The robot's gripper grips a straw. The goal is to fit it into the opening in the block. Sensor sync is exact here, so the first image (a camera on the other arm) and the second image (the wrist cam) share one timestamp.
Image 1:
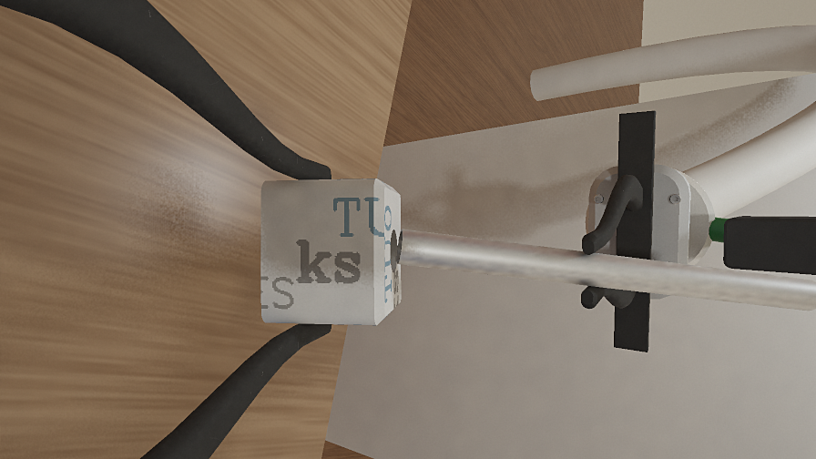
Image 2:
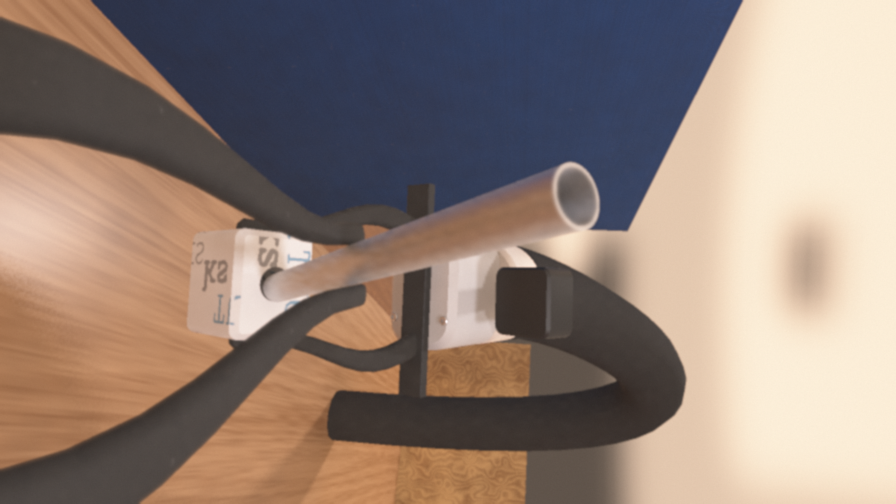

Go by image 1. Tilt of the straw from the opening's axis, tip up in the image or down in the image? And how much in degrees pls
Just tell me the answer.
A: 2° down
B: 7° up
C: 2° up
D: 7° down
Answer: B

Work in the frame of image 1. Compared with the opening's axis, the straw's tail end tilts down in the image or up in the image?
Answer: Down
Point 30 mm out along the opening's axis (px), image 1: [502, 251]
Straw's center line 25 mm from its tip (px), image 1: [485, 256]
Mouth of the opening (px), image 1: [393, 251]

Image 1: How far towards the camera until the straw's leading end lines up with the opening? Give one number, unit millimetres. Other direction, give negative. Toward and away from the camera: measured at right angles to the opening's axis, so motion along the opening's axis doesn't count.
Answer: 0.1
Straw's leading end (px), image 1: [399, 246]
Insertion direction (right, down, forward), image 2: [-0.79, 0.01, 0.62]
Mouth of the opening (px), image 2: [275, 284]
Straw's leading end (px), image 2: [277, 287]
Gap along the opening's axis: 1.6 mm
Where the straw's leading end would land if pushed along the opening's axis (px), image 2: [275, 287]
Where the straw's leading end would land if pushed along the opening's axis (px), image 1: [393, 246]

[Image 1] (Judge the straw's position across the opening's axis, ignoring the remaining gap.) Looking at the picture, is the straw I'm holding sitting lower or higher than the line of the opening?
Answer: higher

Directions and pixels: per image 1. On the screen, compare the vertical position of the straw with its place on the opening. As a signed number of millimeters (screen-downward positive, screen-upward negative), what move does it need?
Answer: +1.3 mm

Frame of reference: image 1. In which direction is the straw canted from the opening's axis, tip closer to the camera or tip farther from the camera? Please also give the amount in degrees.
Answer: 16° closer

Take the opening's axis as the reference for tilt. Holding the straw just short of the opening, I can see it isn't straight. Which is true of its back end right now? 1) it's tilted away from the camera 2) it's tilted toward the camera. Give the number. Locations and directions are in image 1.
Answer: 1
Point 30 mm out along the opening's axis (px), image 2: [330, 286]

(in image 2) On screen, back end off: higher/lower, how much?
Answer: Higher, 7°

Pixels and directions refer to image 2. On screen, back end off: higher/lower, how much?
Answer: Higher, 7°
